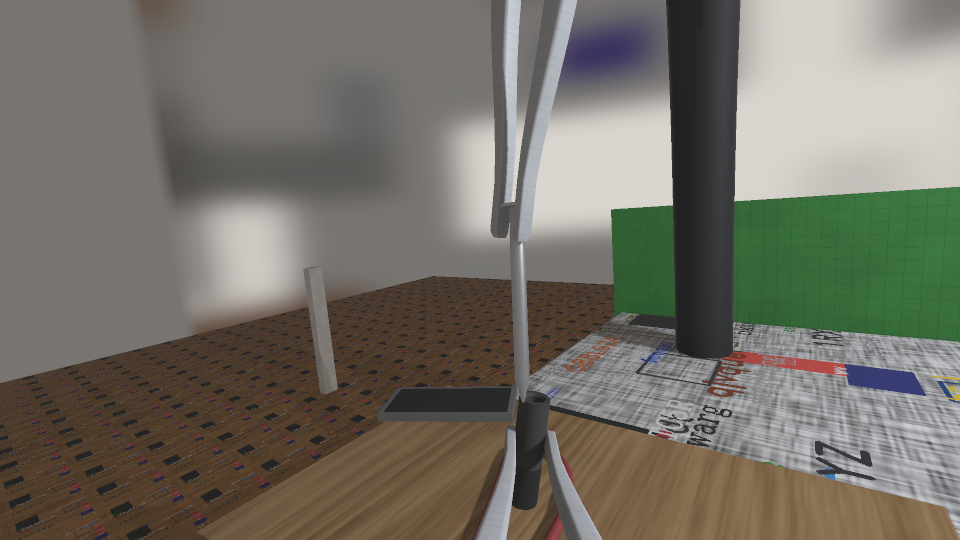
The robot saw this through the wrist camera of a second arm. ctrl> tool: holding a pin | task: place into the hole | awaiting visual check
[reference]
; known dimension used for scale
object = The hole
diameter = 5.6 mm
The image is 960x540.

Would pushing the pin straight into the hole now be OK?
No. Tilt the pin's back end 9° right and 8° to the near side, pivoting on its leading end. Move the pin 3.5 mm right and 6.2 mm to the far side. Then slide it straight in.
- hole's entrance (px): [534, 397]
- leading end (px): [523, 402]
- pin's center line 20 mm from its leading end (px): [520, 338]
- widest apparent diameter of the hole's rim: 17 px
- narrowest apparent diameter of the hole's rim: 7 px
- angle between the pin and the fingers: 12°
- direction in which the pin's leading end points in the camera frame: [0.03, 1.00, -0.02]
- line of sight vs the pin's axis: 73°

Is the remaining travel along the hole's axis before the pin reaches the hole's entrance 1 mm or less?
yes
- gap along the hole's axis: 0.6 mm
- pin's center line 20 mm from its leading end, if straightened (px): [530, 341]
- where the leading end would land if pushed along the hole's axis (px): [522, 403]
